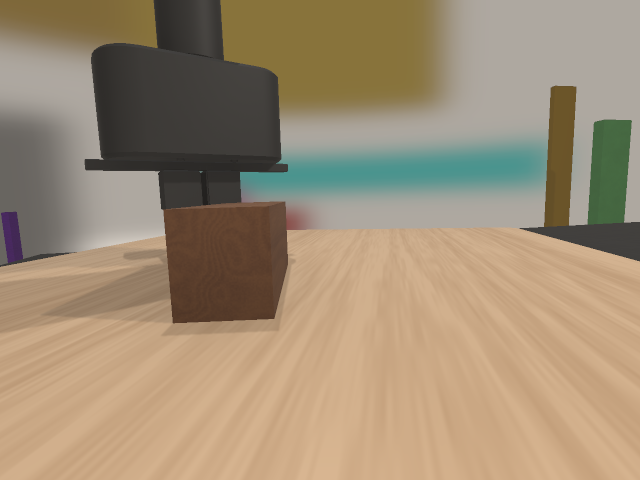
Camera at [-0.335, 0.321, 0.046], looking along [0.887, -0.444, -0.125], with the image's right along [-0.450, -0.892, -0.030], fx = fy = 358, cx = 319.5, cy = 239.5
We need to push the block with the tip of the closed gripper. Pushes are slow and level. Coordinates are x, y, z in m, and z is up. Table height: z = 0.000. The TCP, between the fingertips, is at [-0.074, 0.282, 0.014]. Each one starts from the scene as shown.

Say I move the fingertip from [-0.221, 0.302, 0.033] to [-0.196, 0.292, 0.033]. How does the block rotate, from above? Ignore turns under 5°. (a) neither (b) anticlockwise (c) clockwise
a

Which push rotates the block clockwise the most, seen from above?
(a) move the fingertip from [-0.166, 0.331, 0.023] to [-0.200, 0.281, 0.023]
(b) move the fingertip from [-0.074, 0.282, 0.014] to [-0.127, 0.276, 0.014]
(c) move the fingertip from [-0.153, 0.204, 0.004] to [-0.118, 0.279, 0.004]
(b)
